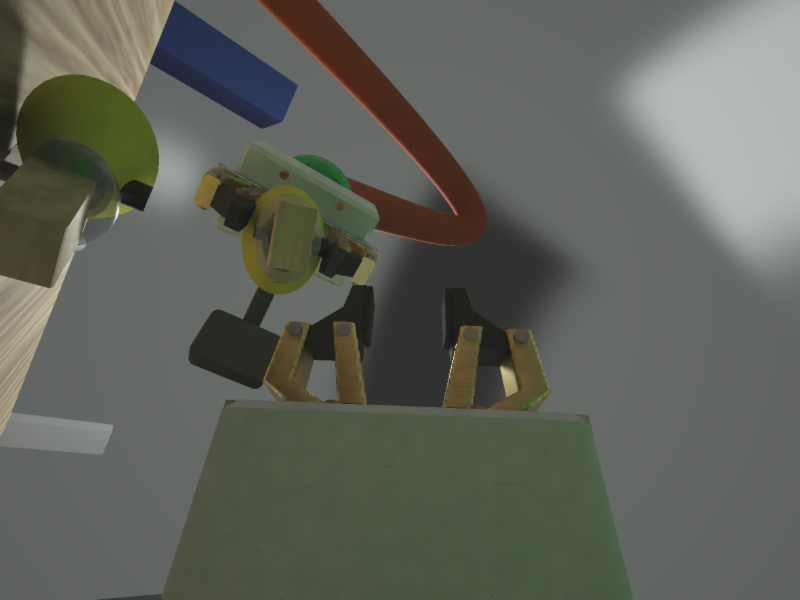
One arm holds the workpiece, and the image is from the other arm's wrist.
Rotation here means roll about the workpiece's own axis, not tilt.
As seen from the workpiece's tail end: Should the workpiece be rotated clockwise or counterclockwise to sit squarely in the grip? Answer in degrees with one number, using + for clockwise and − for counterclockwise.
-16.2

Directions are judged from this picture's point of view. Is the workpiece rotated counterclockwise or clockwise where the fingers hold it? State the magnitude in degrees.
Counterclockwise, 16.2 degrees

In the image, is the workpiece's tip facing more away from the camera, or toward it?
Toward

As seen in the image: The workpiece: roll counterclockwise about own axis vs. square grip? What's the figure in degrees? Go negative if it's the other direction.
16.2

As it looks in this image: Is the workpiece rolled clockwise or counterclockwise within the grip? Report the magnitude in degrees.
Counterclockwise, 16.2 degrees
